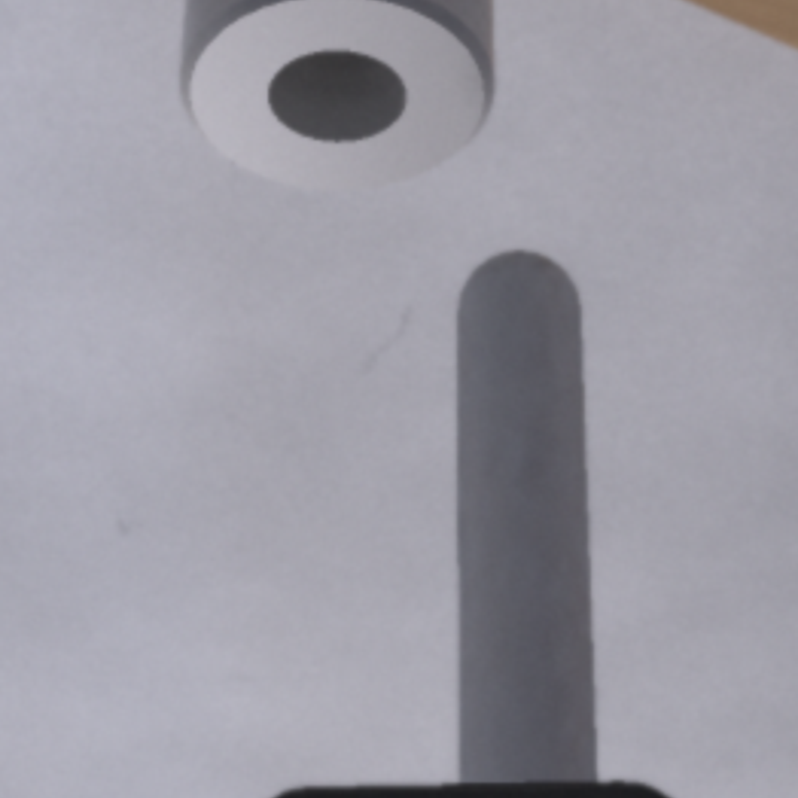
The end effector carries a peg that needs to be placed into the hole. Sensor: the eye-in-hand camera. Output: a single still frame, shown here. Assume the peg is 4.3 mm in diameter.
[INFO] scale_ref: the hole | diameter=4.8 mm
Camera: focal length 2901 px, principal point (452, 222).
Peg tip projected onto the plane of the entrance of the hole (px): (516, 184)
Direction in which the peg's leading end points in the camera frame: [0.00, -0.78, 0.63]
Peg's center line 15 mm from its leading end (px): (525, 632)
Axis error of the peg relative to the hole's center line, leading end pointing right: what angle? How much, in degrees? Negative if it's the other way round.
+1
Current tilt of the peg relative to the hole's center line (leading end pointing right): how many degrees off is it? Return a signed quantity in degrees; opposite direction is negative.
+1
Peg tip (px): (518, 264)
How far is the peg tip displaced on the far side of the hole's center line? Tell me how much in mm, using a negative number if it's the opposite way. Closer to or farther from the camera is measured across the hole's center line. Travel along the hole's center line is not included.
+4.8
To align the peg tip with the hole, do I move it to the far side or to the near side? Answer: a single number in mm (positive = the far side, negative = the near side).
-4.8
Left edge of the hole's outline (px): (267, 97)
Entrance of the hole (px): (337, 97)
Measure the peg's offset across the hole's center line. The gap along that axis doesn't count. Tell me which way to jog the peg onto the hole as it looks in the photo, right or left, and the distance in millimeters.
Left, 6.3 millimeters
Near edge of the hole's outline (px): (335, 50)
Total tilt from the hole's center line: 1°
